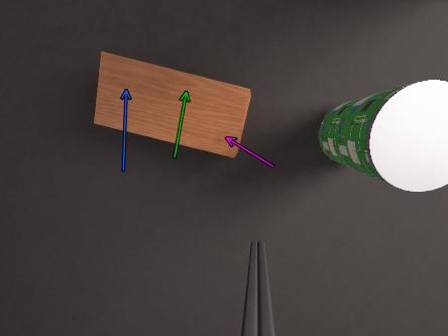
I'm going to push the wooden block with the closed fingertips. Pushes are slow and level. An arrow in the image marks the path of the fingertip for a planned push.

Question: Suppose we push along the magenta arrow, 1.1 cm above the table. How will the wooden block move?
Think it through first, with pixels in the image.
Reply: The push goes from (272, 166) to (226, 138).
In the image, it goes mostly left.
The center of mass is at (178, 108). Projected to the push's height, it's at (182, 109).
The push's line passes through the center of mass.
Pushing left, through the center of mass, slides it with almost no turn.
Answer: It slides along with almost no turn.
